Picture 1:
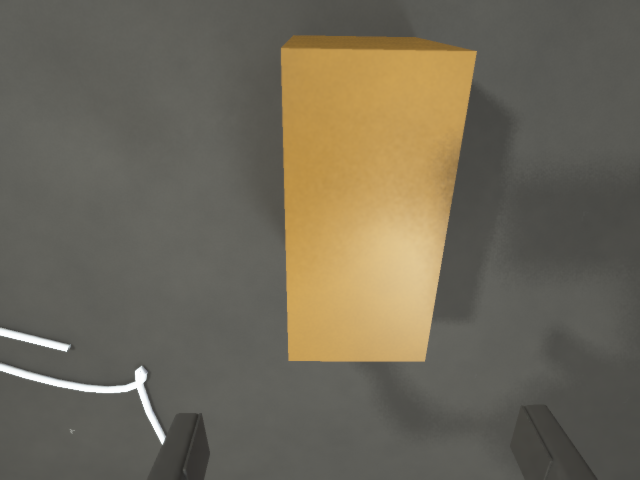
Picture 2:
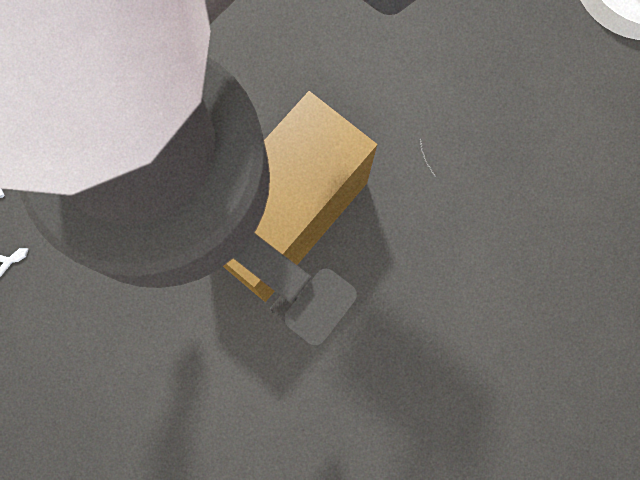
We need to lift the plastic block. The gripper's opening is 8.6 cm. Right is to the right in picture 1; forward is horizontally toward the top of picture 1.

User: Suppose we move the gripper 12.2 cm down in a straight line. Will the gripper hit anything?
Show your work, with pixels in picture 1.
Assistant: Path of the gripper's tip: (360, 429) to (338, 233)
Height above the table: 9.9 cm to -2.3 cm
After 10.0 cm, a finger hits the table at (249, 241).
Answer: Yes
